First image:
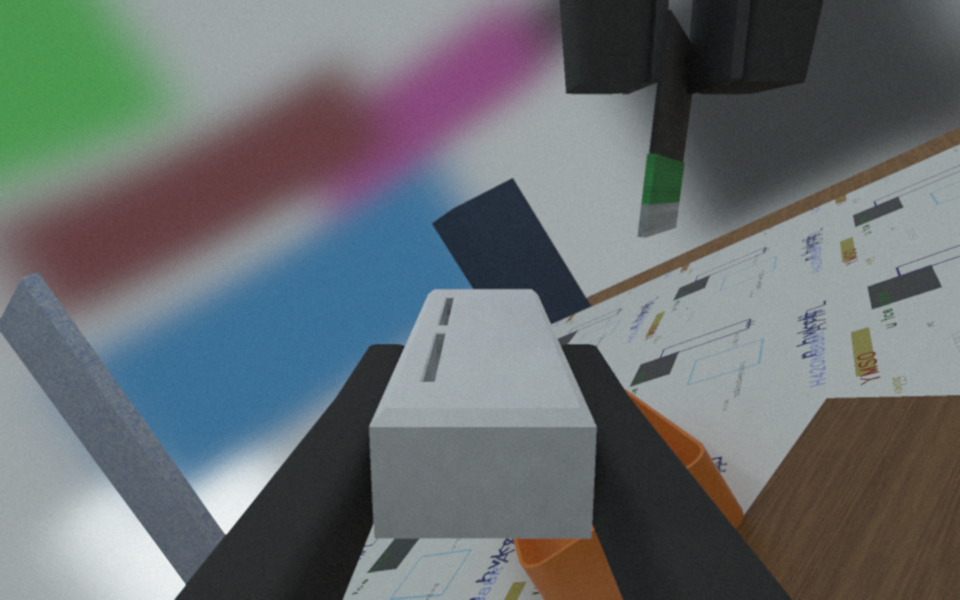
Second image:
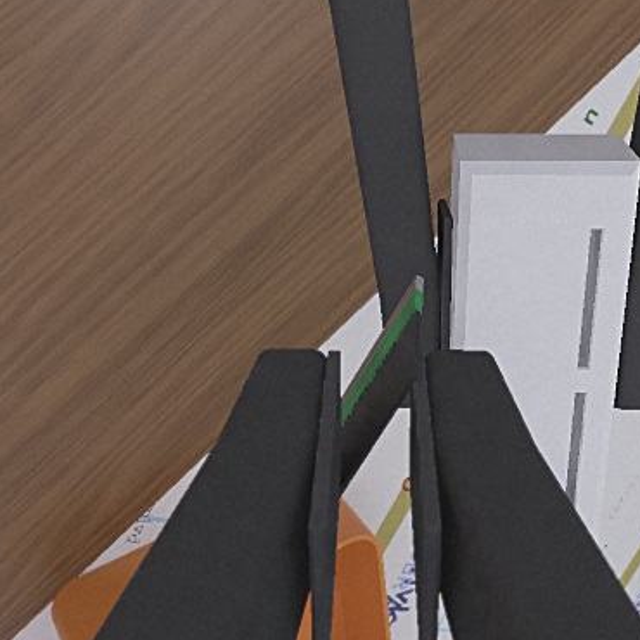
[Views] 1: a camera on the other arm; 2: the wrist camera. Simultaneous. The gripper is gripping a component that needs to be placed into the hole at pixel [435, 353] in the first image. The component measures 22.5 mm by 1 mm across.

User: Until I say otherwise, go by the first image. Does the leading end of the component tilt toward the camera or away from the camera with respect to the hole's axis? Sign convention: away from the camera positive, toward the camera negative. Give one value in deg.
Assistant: -1
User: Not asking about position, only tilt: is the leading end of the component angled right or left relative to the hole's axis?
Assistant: Left
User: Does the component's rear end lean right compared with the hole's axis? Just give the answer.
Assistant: Yes
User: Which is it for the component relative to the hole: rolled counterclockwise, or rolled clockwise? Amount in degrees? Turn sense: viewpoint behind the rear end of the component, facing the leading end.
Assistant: 28° clockwise
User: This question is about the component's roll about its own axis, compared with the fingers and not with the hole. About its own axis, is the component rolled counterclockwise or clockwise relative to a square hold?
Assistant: Clockwise
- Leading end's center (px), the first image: (659, 231)
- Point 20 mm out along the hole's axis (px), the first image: (433, 220)
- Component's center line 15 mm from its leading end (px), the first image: (673, 120)
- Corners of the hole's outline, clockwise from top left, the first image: (436, 331), (445, 331), (434, 381), (422, 381)
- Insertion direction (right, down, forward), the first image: [0.00, 0.98, 0.21]
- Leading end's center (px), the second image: (378, 343)
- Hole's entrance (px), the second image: (589, 301)
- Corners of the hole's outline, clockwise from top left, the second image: (591, 229), (602, 230), (588, 368), (577, 368)
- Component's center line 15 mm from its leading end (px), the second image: (371, 402)
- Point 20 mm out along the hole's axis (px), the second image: (620, 366)
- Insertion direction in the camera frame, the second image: [0.03, -0.39, 0.92]
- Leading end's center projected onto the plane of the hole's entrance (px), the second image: (378, 285)
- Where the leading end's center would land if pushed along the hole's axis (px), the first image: (650, 358)
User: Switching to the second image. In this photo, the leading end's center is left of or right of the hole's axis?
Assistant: Left
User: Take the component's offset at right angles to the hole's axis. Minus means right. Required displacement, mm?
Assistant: -30 mm
